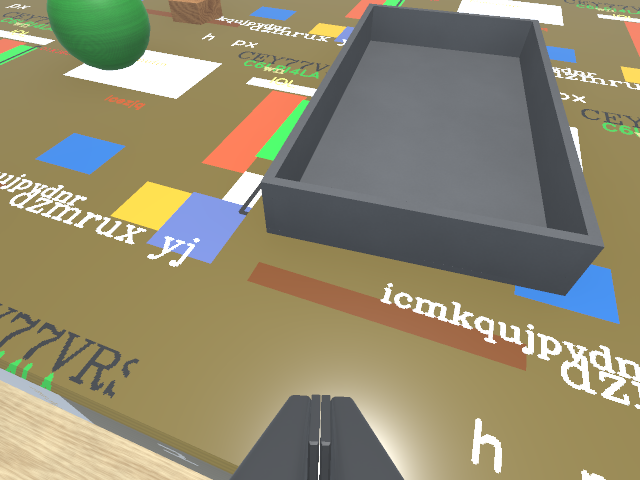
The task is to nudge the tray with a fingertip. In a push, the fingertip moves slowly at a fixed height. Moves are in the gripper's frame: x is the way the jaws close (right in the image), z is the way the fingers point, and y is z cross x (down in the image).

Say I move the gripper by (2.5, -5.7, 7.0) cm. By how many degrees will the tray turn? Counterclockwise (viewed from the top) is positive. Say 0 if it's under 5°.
0
